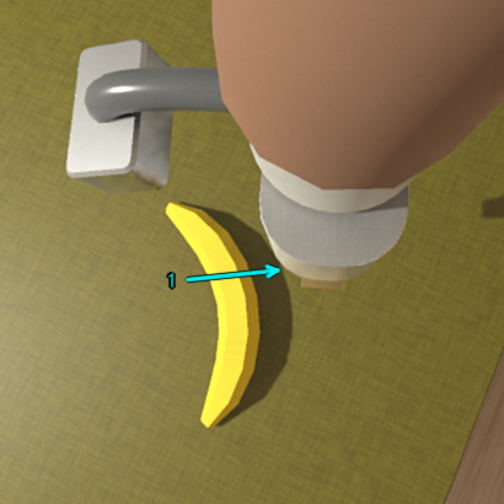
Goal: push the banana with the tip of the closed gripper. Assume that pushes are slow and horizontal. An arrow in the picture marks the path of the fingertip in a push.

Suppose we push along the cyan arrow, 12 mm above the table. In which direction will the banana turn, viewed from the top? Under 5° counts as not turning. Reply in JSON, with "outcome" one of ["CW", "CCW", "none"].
{"outcome": "CW"}
